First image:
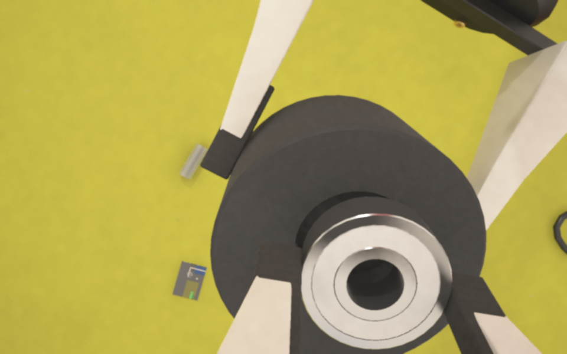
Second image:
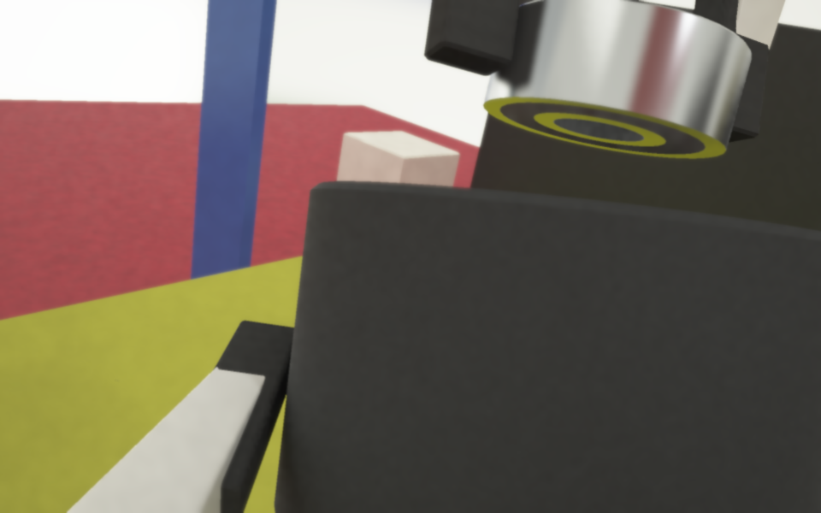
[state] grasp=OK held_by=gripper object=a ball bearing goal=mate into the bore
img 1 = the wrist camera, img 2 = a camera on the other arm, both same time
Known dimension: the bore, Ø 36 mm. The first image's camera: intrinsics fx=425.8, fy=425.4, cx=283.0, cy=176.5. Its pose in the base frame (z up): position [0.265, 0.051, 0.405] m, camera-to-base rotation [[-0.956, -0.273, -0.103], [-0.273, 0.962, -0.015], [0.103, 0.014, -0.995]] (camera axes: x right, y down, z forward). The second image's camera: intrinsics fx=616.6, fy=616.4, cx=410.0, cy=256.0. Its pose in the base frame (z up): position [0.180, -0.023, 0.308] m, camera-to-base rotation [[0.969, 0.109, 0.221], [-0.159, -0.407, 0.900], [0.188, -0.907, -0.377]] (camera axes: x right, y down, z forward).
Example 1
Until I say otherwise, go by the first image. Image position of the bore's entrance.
[355, 247]

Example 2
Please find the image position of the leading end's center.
[368, 260]

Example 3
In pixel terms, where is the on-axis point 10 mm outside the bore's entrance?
[361, 265]

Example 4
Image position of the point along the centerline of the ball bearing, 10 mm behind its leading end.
[373, 278]

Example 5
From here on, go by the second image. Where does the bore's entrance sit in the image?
[575, 216]

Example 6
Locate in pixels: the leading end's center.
[597, 130]

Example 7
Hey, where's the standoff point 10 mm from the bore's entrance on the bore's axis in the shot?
[583, 152]

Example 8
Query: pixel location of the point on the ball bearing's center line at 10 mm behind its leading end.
[614, 64]

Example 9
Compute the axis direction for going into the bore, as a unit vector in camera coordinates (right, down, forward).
[-0.12, 0.99, 0.04]

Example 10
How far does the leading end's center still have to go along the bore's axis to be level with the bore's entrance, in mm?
13.0 mm

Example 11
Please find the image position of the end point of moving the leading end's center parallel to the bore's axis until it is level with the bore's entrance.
[586, 216]

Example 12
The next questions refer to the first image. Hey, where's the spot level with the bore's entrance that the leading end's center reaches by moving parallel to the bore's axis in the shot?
[359, 237]

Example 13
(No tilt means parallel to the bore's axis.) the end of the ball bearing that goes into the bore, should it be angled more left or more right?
left

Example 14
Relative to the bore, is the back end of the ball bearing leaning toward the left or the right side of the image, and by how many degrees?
Toward the left side, 2 degrees

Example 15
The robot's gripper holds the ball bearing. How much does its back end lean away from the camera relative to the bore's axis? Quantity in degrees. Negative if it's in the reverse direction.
-6

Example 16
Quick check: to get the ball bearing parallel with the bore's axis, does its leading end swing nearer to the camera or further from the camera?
Nearer

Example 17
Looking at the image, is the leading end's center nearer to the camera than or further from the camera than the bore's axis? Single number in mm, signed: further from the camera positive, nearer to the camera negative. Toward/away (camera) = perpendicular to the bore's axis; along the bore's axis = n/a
-2.8

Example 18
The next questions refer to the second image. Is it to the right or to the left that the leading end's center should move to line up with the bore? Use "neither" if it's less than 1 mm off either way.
Left
